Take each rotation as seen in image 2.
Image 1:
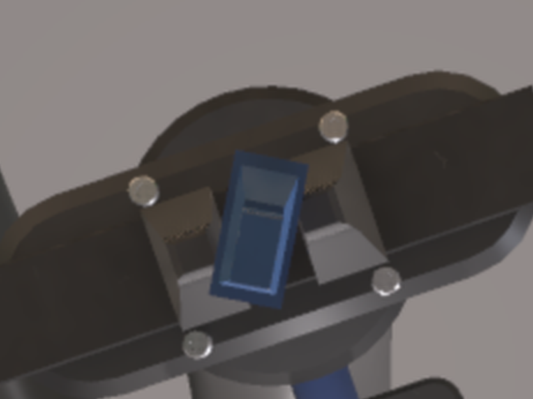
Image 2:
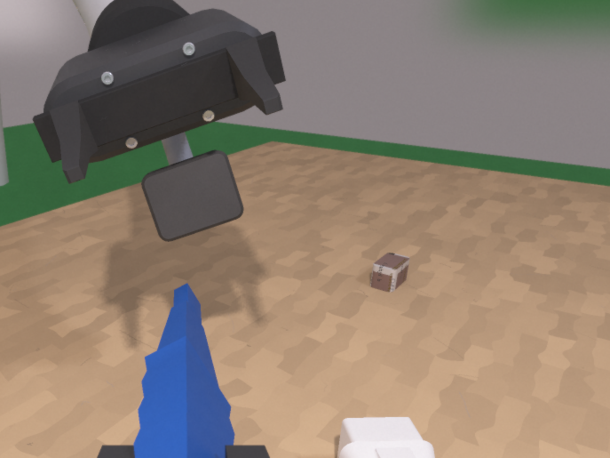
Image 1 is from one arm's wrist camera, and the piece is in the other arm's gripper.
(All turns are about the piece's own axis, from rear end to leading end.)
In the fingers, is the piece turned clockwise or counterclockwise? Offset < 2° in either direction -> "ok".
Counterclockwise
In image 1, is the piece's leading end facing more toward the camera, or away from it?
Toward
